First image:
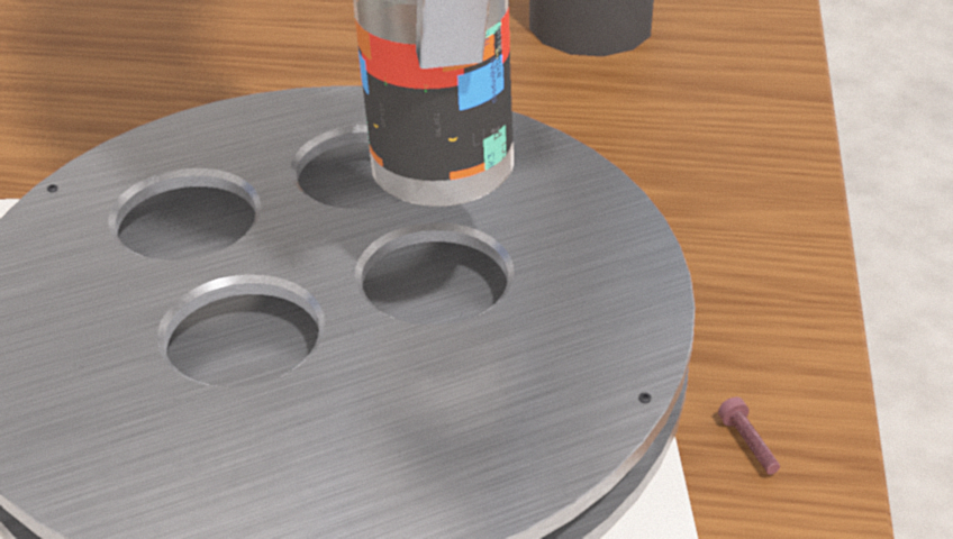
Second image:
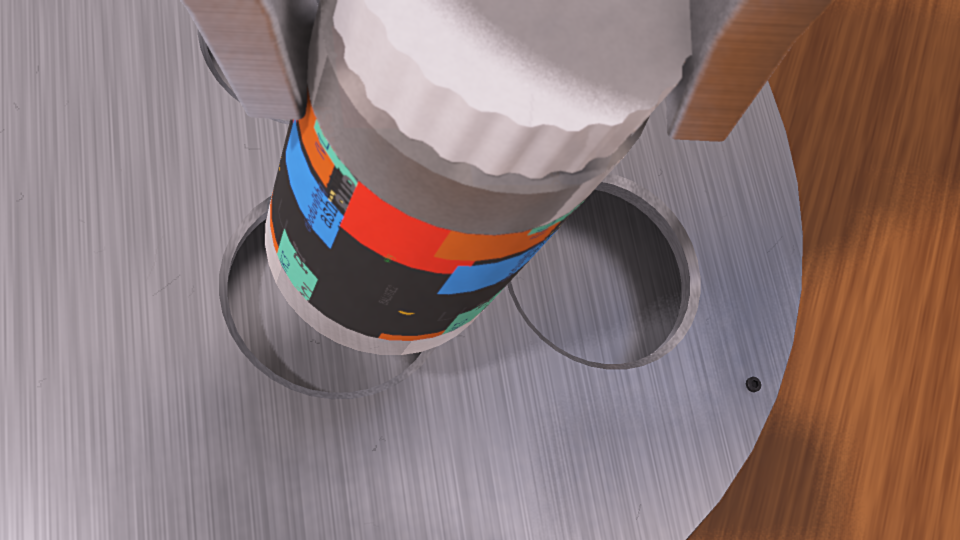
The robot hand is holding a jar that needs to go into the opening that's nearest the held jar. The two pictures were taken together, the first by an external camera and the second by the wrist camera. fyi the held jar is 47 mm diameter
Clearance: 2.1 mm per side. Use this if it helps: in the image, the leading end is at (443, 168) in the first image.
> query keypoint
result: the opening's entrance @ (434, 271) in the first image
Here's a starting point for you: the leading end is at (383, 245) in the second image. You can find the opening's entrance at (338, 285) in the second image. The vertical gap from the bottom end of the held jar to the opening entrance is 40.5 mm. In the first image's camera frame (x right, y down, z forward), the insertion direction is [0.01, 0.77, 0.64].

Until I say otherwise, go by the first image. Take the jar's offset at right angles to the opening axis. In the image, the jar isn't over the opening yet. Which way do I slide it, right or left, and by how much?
Left, 4 mm
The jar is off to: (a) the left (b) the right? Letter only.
b
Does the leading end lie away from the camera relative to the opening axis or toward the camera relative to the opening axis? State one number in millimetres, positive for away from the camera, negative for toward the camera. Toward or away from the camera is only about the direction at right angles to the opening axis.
5
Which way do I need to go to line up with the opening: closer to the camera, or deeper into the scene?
Closer to the camera.
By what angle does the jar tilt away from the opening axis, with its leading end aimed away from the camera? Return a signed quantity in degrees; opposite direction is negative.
-1
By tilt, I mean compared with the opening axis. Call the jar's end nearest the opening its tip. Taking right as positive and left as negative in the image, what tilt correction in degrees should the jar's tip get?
-2°
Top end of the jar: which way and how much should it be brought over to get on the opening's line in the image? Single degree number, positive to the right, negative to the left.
2°
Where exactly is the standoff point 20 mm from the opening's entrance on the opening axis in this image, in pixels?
(433, 226)
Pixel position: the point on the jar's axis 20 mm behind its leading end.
(439, 116)
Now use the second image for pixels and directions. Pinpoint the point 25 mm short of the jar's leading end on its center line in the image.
(413, 190)
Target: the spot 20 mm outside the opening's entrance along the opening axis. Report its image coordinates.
(350, 256)
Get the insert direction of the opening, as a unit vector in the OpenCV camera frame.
[-0.27, 0.34, 0.90]
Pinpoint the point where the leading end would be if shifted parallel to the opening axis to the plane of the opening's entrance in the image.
(353, 306)
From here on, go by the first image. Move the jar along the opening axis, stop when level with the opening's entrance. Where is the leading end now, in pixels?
(445, 262)
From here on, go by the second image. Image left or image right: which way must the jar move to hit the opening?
Image left
